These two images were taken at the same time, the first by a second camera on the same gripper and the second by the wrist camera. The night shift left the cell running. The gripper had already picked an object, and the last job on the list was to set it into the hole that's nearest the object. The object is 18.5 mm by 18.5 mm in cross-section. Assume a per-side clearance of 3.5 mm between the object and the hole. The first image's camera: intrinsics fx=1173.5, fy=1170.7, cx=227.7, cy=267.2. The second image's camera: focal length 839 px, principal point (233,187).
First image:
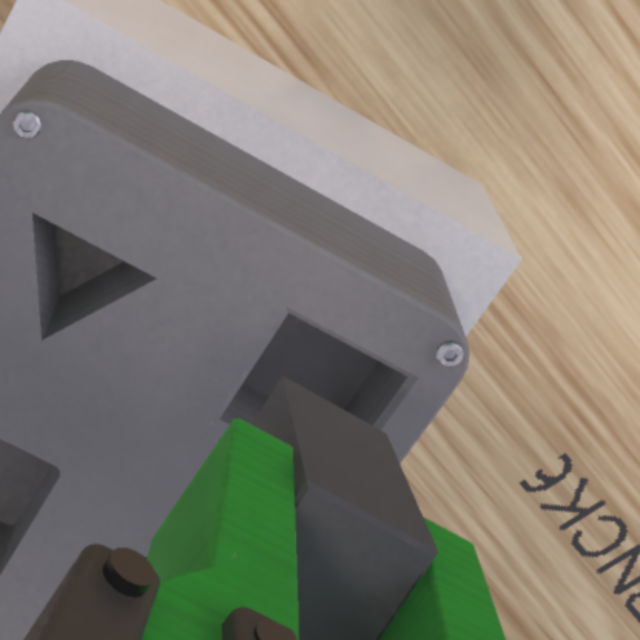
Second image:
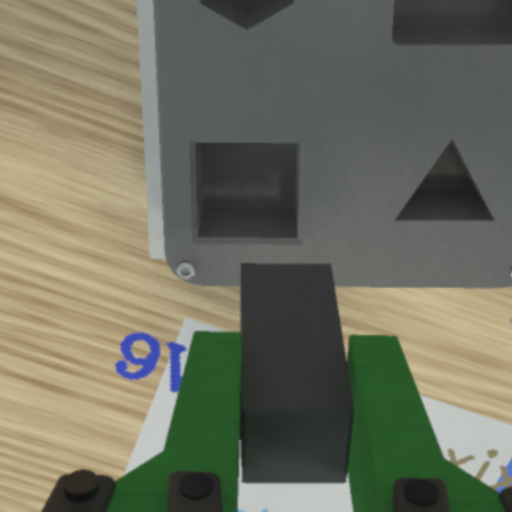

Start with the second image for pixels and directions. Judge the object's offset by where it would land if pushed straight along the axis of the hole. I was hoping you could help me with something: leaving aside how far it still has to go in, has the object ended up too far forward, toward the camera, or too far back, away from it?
back
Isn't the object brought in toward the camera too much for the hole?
No
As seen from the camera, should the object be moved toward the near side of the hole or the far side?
near
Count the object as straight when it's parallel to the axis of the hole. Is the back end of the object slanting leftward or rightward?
It slants rightward.
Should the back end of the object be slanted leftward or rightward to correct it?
It should be slanted leftward.
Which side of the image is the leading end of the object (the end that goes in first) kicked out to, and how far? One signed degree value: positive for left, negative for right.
2°
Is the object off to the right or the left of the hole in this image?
The right
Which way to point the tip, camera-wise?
Away from the camera.
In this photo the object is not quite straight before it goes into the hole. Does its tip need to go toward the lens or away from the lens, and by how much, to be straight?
Away from the lens, 10°
